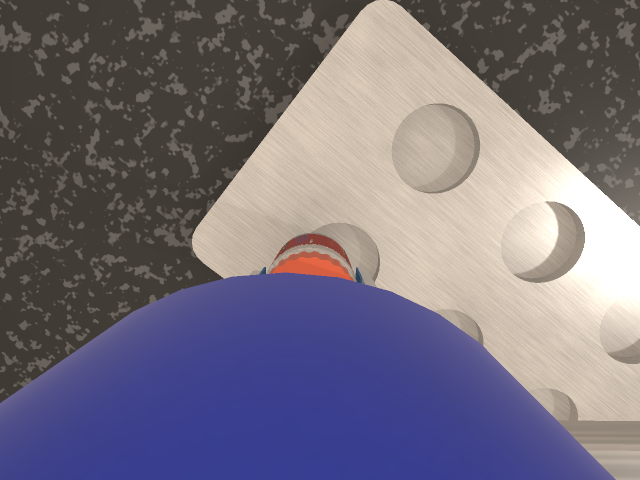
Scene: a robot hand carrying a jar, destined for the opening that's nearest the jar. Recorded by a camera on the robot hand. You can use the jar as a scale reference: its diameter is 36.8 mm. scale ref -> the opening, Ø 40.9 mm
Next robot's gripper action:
Swing the jar's tail end 5.2° away from the camera, pivoting on its leading end. Move the jar 13 mm right and 2 mm toward the camera. Then guide it straight in.

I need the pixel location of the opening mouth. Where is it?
x=338, y=263

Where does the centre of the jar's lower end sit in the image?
x=312, y=269

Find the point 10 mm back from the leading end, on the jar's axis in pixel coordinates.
x=311, y=273

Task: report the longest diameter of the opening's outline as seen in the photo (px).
83 px

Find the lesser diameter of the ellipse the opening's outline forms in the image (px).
79 px

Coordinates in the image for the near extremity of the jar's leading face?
x=310, y=236

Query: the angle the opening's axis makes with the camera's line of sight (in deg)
16.4°

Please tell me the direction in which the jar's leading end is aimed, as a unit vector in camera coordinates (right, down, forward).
[0.00, -0.14, 0.99]

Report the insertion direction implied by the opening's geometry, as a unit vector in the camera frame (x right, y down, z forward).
[0.00, -0.22, 0.97]

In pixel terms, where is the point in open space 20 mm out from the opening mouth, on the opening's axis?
x=340, y=276

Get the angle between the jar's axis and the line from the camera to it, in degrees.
11.9°

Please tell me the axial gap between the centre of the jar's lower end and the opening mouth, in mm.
2 mm

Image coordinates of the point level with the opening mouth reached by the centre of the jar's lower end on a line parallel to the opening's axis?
x=312, y=268
